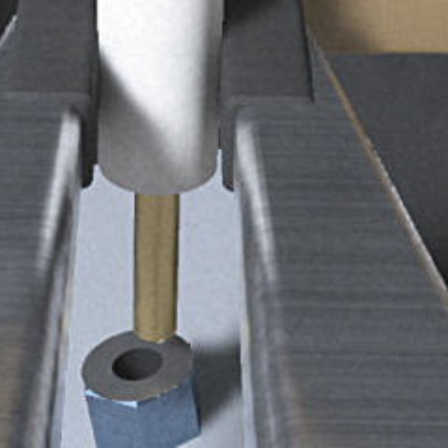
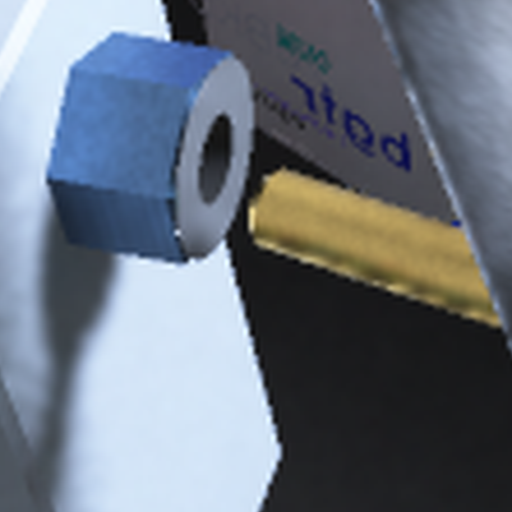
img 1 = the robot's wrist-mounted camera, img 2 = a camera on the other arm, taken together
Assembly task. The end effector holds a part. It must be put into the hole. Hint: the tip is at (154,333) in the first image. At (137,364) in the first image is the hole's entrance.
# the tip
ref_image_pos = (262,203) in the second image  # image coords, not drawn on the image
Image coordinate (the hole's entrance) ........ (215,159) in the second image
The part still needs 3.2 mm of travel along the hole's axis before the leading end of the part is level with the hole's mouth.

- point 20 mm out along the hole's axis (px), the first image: (101,180)
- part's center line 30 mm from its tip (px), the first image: (160,39)
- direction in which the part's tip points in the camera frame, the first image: [-0.01, 0.89, 0.46]
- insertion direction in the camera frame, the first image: [0.15, 0.88, 0.45]
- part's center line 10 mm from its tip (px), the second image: (443,265)
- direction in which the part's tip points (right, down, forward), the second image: [-0.92, -0.30, 0.23]
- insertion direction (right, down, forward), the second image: [-0.97, -0.17, 0.14]
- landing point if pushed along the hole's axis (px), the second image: (201,192)
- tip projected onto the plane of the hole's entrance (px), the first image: (160,361)

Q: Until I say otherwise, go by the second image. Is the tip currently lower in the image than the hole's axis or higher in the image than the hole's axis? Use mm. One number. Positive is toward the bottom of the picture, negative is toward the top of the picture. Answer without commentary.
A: +2

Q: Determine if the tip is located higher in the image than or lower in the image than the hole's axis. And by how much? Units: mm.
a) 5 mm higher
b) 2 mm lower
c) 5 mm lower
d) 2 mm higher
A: b

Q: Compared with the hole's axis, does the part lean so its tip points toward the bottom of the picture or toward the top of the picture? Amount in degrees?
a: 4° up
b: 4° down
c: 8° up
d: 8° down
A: c

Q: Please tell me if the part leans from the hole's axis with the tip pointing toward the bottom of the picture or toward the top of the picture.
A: up

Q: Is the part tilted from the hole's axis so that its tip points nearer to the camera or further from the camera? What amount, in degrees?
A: further, 5°

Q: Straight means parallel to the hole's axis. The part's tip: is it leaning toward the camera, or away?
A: away

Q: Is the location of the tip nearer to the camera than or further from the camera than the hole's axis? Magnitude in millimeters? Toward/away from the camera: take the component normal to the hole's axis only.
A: nearer, 1 mm

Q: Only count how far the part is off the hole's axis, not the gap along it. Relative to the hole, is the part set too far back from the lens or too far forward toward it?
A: Too far forward toward the lens, 1 mm.

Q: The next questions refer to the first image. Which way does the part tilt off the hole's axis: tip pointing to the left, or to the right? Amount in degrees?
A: left, 9°

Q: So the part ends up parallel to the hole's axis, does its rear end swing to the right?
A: no
